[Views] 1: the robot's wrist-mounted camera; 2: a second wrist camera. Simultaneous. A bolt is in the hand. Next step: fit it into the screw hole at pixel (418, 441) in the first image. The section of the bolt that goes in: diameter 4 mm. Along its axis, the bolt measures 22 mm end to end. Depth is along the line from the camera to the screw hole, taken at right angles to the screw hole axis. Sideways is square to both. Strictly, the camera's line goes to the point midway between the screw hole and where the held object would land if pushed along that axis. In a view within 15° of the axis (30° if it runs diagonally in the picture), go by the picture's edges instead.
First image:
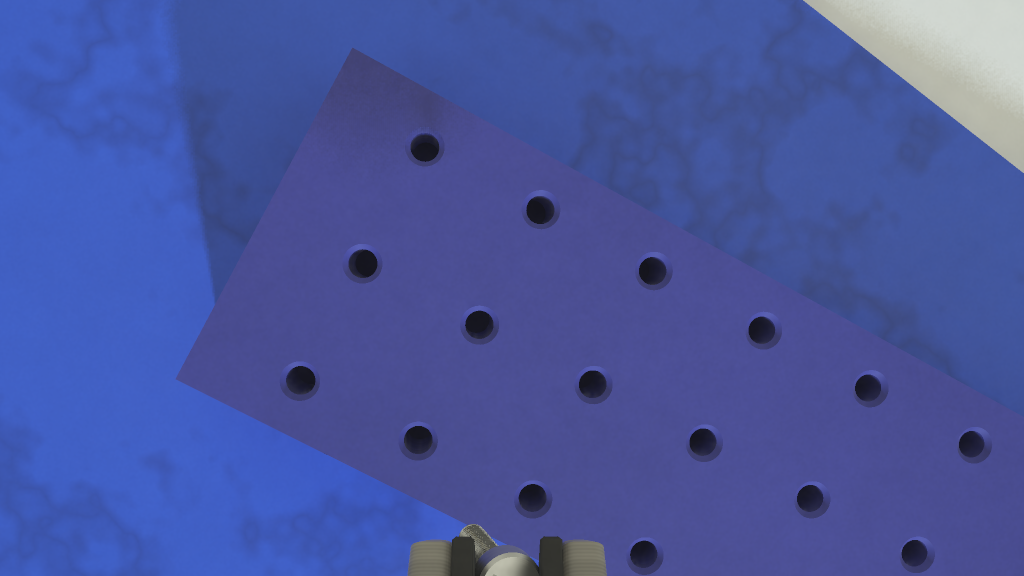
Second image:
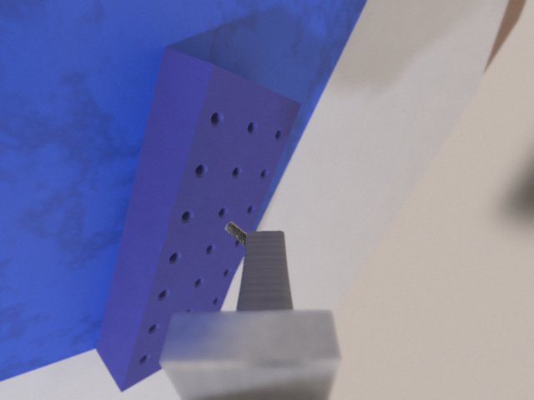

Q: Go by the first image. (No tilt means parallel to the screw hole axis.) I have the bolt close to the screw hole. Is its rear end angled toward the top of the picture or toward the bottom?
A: Top
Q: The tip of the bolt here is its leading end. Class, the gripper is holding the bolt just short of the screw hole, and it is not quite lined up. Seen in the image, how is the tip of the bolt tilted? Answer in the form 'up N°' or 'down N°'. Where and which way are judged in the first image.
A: down 4°
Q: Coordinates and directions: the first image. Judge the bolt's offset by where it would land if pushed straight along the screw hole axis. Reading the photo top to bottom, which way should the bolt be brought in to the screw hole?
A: Toward the top
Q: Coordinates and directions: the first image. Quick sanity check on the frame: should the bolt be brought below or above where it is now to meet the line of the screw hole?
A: Above
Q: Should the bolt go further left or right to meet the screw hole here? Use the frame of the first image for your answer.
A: left
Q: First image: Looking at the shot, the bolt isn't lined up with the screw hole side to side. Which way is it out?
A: Right
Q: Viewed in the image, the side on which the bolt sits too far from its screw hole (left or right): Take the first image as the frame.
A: Right
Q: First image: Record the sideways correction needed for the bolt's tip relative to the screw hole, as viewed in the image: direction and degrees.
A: Right, 9°
